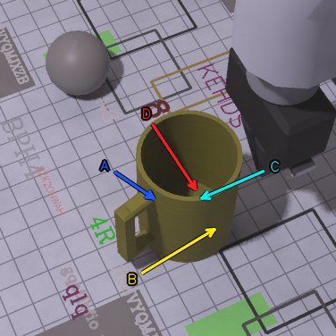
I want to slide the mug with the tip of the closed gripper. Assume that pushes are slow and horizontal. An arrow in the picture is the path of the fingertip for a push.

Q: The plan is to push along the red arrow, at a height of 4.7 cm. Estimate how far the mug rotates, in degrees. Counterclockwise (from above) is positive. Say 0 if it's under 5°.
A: -15
